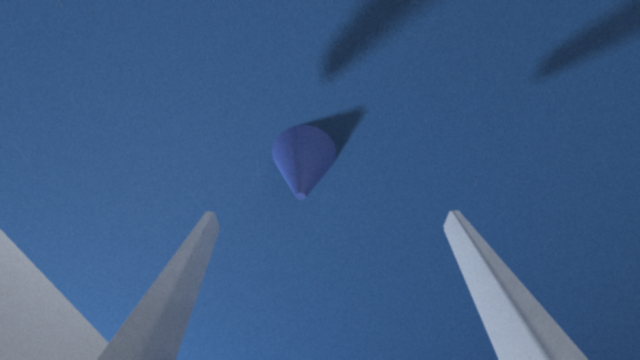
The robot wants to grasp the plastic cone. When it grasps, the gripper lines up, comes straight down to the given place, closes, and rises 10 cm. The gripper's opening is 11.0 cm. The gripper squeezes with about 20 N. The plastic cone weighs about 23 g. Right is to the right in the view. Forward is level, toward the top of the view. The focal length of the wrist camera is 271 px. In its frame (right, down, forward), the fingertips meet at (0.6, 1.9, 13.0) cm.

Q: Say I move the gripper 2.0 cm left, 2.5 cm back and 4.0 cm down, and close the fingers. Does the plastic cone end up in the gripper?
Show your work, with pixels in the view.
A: Open fingertips: (213, 201) and (381, 200)
Their height above the table: 2.8 cm
Way in: clear.
Between the pads: nothing. They close 0.1 cm to the side of it.
Answer: No.

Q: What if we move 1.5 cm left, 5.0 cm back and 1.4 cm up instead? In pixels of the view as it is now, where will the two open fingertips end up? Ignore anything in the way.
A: (203, 301) and (403, 300)

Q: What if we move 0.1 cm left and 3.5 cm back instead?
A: (229, 263) and (426, 262)
